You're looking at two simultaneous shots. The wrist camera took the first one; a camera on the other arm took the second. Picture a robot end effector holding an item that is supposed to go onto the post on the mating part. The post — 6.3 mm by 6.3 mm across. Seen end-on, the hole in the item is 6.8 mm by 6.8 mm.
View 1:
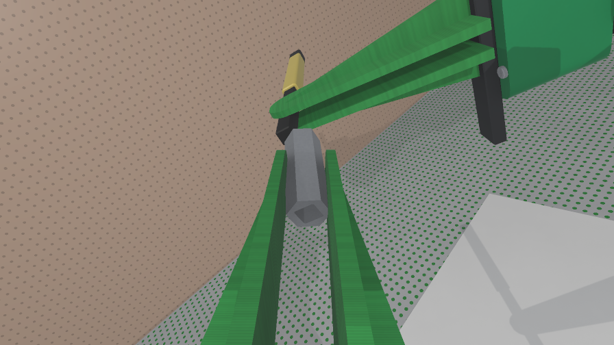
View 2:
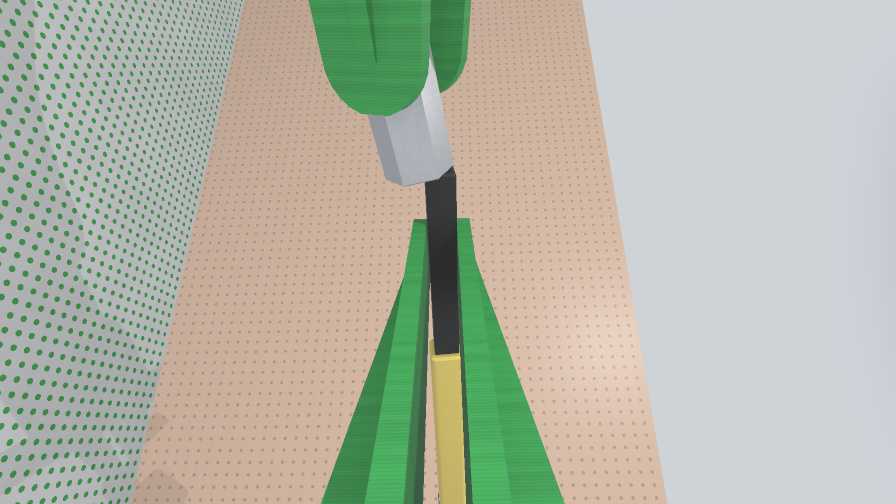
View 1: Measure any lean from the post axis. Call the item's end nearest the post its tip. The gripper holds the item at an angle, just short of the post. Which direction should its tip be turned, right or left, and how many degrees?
Right, 5 degrees
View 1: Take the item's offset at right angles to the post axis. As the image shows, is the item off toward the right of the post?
Yes
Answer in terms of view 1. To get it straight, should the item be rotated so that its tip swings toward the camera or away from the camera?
Away from the camera
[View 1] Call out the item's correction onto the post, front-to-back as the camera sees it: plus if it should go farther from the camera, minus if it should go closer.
-0.6 mm
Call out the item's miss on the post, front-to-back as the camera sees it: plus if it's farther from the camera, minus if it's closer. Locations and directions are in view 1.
+0.6 mm
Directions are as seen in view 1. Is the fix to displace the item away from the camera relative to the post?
No
